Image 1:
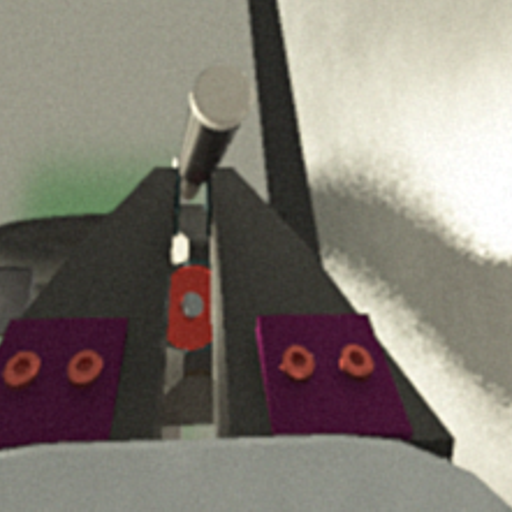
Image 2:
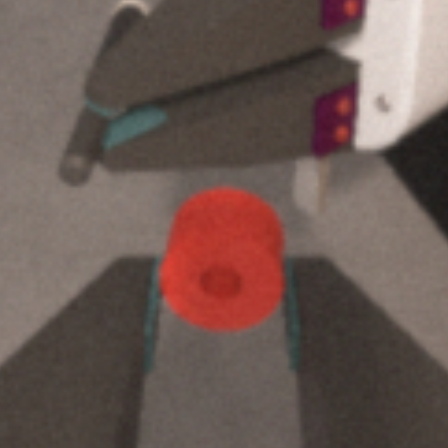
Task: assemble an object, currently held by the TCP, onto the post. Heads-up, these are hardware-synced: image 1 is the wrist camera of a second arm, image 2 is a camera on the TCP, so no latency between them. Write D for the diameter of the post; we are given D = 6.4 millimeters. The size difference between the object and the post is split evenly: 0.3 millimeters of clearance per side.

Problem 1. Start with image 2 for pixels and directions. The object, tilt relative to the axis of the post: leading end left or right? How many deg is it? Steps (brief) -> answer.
Leading end at (227, 235)
10 mm back along its center line: (221, 280)
If it were straight, that would be at (226, 274)
The difference has a component of 3.9 px left
At about 6.14 px/mm, that's 3.9 / 6.14 = 0.6 mm
Its tail end leans asin(0.6 / 10) = 3° that way, so its leading end points right
Answer: Right, 3 degrees
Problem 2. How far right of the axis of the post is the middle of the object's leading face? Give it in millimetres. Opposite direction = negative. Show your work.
Leading end at (227, 235), post at (73, 175)
Gap along the axis ≈ 13.8 mm
Pushed straight on, it lands at (228, 190)
Its miss has a component of 155.1 px right
Scale that way ≈ 5.27 px/mm
Offset = 155.1 / 5.27 = 29.4 mm
Answer: 29.4
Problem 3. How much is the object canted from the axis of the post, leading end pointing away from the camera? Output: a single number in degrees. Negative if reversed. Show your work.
Leading end at (227, 235)
10 mm back along its center line: (221, 280)
If it were straight, that would be at (226, 274)
The difference has a component of 7.6 px farther from the camera
At about 5.55 px/mm, that's 7.6 / 5.55 = 1.4 mm
Its tail end leans asin(1.4 / 10) = 8° that way, so its leading end points closer to the camera
Answer: -8
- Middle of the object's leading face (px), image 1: (191, 306)
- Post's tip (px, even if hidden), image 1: (188, 189)
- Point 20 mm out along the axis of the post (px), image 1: (184, 199)
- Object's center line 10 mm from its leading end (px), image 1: (193, 303)
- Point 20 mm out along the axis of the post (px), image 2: (48, 242)
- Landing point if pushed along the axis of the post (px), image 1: (194, 307)
